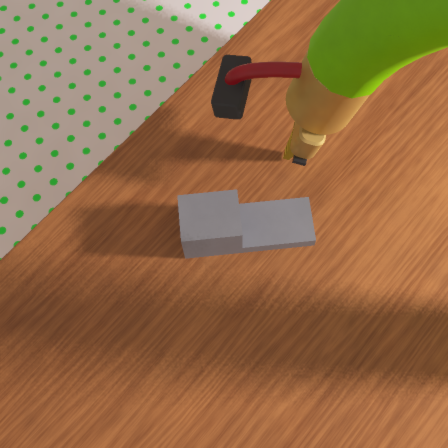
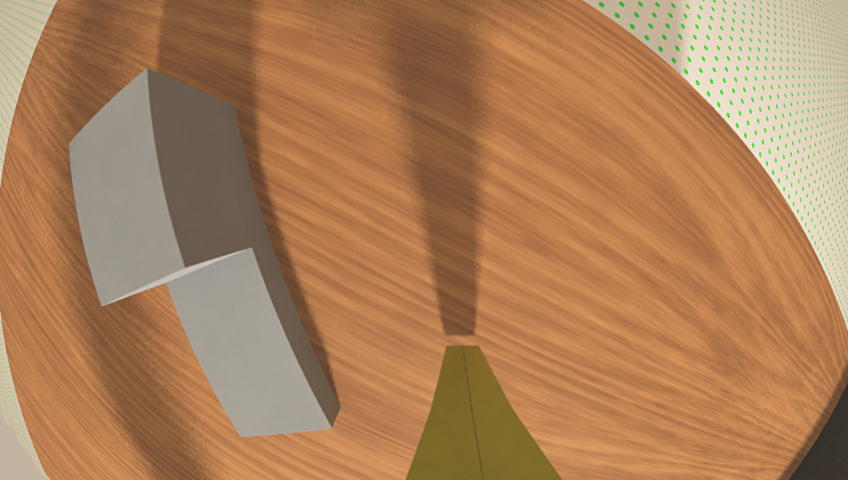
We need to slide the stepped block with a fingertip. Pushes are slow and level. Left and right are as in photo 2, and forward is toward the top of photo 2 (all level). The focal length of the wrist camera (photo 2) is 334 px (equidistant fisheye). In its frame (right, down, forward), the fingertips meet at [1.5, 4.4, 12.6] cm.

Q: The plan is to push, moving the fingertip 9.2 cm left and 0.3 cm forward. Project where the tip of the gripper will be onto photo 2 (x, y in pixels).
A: [247, 332]

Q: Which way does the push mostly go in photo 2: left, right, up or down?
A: left

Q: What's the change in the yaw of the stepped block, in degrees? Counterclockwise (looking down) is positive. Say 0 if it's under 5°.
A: -24

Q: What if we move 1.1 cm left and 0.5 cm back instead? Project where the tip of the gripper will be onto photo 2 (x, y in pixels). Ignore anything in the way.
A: [433, 362]

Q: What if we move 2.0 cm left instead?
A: [410, 351]

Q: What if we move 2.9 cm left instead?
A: [388, 350]
